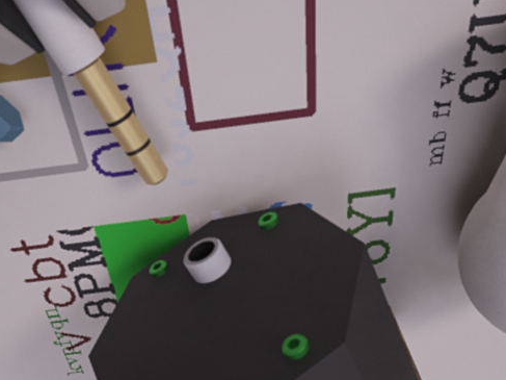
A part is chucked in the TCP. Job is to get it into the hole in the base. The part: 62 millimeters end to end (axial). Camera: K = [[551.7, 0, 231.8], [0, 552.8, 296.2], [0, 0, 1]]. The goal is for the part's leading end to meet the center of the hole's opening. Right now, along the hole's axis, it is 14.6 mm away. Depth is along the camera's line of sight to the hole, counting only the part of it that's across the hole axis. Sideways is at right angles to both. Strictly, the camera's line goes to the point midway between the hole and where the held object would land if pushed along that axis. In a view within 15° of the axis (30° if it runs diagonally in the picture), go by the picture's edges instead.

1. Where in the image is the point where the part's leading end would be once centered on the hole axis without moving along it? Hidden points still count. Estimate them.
(170, 202)
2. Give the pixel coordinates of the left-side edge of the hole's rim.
(188, 259)
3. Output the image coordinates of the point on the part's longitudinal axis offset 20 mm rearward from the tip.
(111, 104)
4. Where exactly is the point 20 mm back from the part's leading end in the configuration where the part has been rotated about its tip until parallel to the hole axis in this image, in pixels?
(111, 104)
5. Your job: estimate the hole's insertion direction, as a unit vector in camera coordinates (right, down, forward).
[0.43, 0.67, 0.61]
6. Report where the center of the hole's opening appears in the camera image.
(201, 251)
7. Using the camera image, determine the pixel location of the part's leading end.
(158, 179)
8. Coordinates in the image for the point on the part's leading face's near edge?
(160, 182)
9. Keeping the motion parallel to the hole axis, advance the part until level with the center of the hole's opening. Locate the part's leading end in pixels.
(188, 225)
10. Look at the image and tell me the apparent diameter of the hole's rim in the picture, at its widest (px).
31
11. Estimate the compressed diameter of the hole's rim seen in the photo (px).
16
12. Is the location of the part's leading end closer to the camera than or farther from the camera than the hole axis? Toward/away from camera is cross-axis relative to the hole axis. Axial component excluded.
Farther
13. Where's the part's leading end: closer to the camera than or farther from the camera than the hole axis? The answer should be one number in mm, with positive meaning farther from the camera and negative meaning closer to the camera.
+13.7
